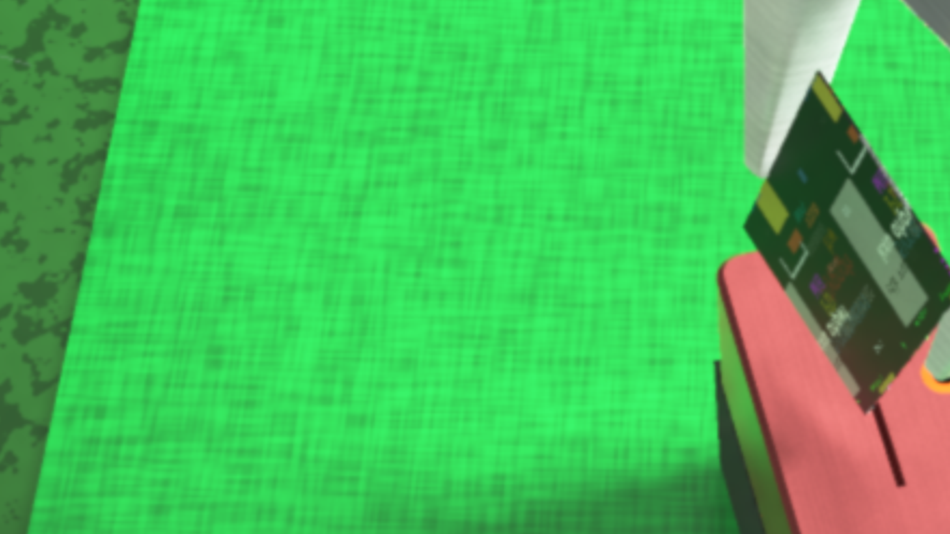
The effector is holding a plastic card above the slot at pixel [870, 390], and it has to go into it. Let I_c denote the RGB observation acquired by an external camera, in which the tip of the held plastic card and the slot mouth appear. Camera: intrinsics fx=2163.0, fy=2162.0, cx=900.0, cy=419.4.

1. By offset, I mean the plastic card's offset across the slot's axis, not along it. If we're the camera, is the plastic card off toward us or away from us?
away from us
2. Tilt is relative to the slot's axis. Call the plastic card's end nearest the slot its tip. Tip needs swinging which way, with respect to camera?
Toward the camera.
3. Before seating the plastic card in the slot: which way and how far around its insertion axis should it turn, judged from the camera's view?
clockwise 20°
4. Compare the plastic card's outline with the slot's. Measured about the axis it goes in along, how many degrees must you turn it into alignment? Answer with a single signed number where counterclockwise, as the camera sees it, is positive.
-20 degrees
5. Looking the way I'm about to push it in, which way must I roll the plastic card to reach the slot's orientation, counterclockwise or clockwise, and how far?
Clockwise, 20°.
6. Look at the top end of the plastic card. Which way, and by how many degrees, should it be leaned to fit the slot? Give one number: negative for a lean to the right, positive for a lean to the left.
+12°
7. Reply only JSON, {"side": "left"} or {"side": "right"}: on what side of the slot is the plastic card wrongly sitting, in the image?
{"side": "left"}
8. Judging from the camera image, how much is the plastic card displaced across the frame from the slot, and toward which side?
16.4 mm toward the left
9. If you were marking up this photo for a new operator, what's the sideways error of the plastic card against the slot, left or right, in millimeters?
Left, 16.4 mm
